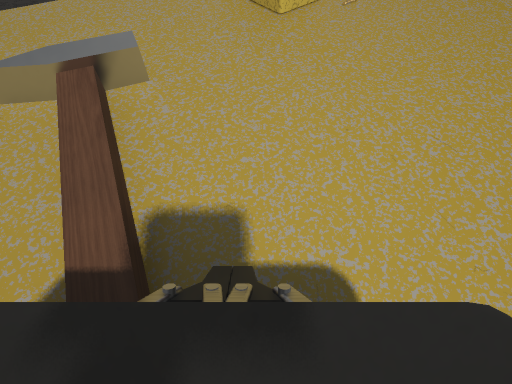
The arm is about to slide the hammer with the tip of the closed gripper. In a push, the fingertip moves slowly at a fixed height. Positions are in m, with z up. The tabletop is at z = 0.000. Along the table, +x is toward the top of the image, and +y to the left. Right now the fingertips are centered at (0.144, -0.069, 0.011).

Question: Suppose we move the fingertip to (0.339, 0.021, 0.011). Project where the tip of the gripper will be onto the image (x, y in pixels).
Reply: (139, 52)

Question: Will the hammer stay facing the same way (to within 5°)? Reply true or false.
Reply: false

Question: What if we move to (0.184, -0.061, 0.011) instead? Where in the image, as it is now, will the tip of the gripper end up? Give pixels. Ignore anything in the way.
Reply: (222, 201)

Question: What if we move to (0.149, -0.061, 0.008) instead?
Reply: (217, 267)

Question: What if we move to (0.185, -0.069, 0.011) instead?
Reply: (236, 200)
